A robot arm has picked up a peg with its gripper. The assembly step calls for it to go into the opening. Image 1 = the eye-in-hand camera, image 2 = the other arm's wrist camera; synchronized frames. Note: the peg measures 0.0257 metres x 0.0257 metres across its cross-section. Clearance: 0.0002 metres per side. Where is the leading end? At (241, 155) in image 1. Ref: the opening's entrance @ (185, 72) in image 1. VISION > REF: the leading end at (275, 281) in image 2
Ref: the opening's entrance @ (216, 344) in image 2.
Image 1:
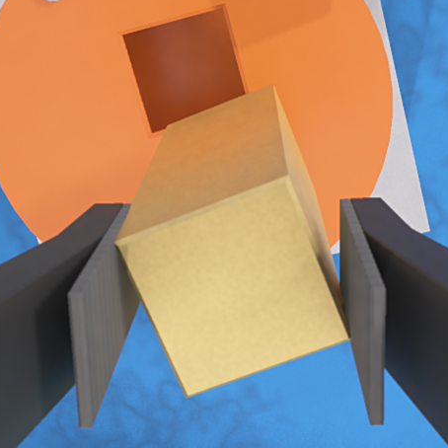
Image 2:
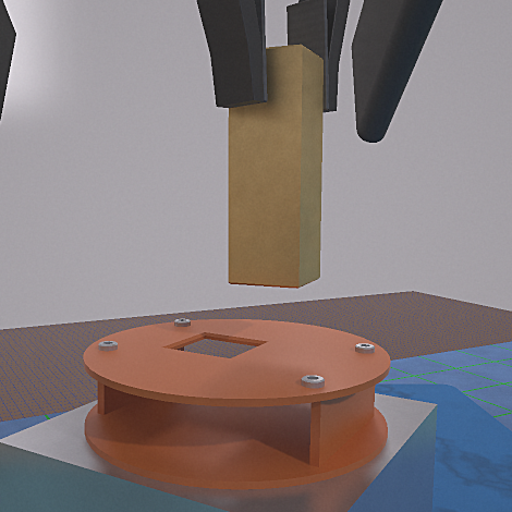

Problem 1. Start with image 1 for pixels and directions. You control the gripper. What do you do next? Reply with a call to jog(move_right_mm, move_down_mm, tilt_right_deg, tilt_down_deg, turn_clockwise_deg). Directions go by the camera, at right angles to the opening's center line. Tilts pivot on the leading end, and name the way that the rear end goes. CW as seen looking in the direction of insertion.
jog(-14.3, -15.3, 0, 1, 7)
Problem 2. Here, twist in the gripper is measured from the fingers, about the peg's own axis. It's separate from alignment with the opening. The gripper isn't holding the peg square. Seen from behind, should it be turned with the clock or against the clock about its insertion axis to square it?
It should be turned with the clock.
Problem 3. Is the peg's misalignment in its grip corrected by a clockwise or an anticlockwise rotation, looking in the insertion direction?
Clockwise
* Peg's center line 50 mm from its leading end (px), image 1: (238, 225)
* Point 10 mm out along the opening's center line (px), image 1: (182, 79)
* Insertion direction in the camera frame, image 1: [0.03, -0.27, 0.96]
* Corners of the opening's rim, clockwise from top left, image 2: (165, 347), (205, 333), (265, 341), (229, 357)
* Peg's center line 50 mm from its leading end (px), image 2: (276, 139)
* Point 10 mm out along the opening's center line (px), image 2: (216, 317)
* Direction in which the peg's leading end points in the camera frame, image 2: [0.00, 0.99, 0.11]
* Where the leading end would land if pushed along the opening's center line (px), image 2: (274, 345)
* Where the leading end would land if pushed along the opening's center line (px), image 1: (242, 132)
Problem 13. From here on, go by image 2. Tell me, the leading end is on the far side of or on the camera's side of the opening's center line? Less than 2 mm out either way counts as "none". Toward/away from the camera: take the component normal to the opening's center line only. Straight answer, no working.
none
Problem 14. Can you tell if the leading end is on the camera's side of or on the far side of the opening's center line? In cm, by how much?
Camera's side, 0.04 cm
